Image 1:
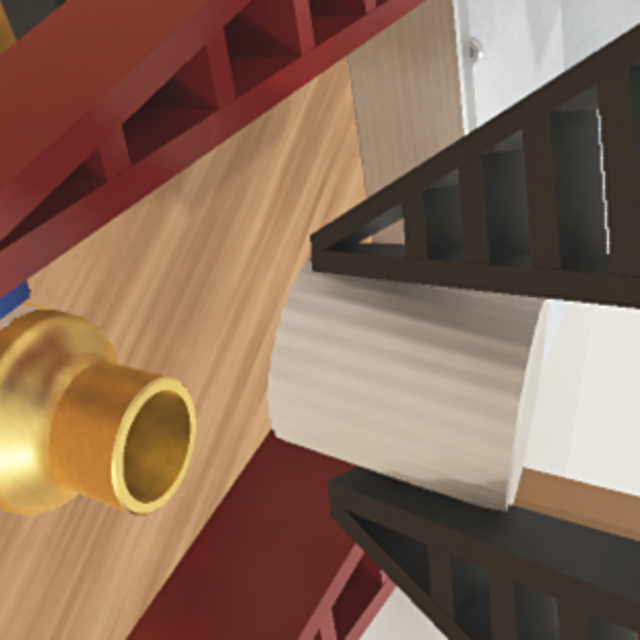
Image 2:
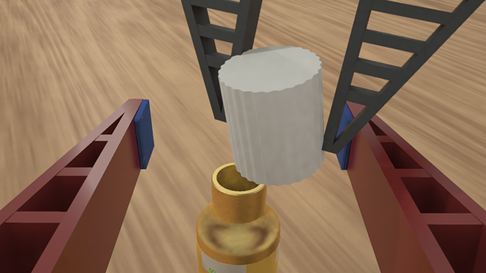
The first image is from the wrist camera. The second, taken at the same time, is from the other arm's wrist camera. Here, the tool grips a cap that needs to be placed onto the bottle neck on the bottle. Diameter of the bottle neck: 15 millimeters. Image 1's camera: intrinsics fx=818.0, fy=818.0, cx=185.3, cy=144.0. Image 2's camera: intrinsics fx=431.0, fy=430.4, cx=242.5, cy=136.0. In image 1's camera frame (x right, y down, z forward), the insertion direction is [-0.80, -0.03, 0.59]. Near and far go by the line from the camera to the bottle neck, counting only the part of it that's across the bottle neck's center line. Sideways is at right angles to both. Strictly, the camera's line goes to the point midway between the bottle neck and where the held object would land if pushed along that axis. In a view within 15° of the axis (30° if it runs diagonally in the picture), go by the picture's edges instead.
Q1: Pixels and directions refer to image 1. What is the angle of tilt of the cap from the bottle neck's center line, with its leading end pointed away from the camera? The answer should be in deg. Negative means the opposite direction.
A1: -9

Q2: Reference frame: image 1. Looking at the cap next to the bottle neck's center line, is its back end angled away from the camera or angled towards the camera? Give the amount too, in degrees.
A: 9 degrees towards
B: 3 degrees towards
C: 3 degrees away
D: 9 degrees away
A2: D

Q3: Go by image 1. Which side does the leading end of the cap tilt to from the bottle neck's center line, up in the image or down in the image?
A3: up

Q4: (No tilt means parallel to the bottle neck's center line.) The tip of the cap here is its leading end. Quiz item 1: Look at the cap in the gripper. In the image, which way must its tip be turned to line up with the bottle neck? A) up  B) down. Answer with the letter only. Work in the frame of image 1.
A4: B

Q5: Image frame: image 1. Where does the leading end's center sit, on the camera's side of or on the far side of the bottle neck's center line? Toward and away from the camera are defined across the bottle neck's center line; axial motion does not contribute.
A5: far side

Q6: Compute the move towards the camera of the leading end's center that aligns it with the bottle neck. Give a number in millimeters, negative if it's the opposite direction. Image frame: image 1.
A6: 2.0
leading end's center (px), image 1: (307, 343)
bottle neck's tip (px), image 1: (158, 445)
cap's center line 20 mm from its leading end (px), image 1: (501, 397)
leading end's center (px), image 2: (278, 156)
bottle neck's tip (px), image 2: (239, 177)
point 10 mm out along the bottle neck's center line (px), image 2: (240, 145)
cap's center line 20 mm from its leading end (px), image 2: (270, 77)
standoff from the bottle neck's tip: 14.4 mm
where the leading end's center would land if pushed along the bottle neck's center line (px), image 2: (275, 205)
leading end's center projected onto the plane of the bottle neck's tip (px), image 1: (198, 321)
